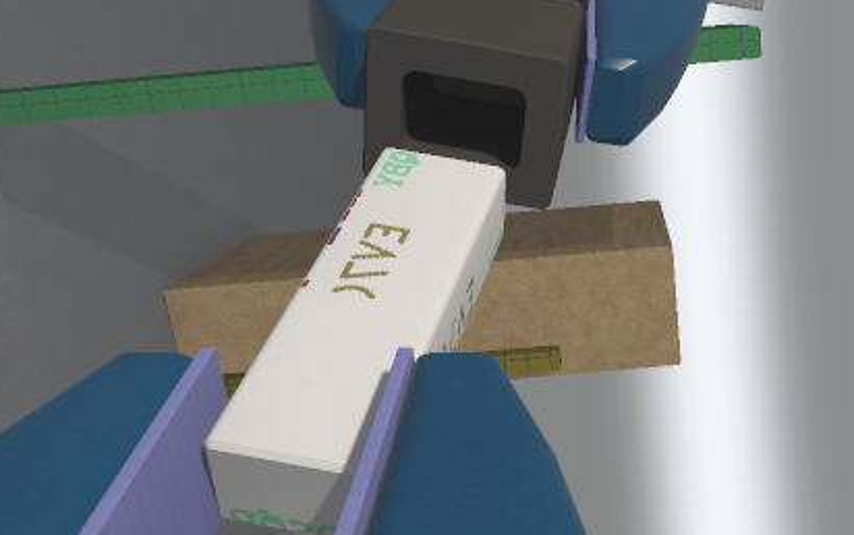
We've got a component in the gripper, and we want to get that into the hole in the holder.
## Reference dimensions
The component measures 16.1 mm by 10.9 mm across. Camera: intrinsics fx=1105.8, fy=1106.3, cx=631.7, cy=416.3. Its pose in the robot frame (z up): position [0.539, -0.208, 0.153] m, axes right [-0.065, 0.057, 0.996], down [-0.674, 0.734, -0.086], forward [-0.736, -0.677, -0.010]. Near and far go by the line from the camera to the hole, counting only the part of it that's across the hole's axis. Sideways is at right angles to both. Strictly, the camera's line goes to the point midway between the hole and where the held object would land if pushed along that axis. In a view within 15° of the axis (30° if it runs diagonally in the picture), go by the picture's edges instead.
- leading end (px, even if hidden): [445, 191]
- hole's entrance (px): [462, 122]
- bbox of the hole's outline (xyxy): [398, 68, 528, 173]
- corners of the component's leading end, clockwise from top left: [388, 149], [502, 169], [500, 232], [391, 213]
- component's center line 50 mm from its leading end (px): [309, 460]
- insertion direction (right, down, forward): [0.04, -0.59, 0.81]
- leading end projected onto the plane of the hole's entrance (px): [473, 124]
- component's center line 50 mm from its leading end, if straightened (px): [351, 415]
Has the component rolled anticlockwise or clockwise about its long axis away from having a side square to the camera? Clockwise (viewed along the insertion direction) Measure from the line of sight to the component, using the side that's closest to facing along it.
anticlockwise
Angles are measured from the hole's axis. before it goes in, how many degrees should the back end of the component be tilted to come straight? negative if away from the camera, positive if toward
+9°
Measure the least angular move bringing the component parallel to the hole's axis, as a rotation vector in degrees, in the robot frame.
[6, -2, -7]
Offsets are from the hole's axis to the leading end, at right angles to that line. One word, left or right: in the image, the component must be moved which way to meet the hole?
left
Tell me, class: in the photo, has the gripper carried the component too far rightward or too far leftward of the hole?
It has carried it too far rightward.
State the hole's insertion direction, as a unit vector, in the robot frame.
[-0.20, -0.98, 0.08]
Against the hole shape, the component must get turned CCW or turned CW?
CW
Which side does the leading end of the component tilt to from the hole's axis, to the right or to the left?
right
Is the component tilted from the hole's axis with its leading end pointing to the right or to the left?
right
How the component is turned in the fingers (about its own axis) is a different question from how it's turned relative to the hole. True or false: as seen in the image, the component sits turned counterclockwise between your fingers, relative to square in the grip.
False
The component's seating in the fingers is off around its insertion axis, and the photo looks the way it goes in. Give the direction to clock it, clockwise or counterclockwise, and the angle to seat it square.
counterclockwise, 6°
